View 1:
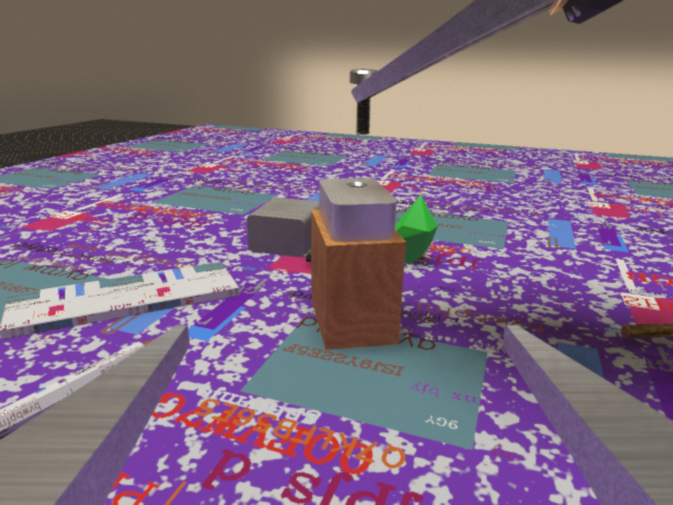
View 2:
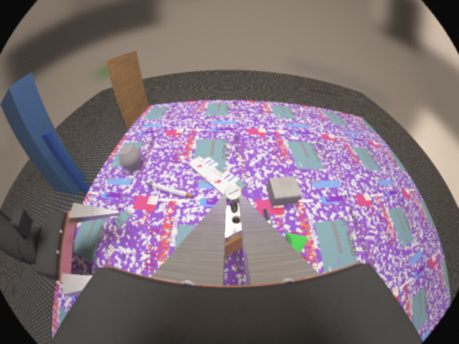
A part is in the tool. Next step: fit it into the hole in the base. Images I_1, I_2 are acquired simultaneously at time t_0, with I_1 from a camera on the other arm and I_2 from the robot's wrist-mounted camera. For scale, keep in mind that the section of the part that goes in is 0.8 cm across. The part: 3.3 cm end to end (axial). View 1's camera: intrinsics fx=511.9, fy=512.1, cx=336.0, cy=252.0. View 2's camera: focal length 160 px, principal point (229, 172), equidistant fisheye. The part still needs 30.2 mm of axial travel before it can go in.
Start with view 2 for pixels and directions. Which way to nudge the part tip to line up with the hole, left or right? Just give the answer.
right

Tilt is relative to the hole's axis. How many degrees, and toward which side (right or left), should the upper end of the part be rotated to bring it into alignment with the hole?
3° to the right

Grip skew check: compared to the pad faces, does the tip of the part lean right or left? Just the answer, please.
right

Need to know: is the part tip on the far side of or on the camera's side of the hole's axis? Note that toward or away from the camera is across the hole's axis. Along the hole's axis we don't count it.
camera's side
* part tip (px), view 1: (362, 133)
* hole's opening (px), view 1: (357, 184)
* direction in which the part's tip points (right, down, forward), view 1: [0.00, 0.91, 0.42]
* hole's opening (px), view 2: (236, 219)
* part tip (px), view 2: (234, 210)
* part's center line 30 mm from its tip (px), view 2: (233, 194)
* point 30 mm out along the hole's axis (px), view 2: (237, 207)
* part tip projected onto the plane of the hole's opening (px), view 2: (233, 222)
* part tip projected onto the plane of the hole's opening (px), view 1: (360, 186)
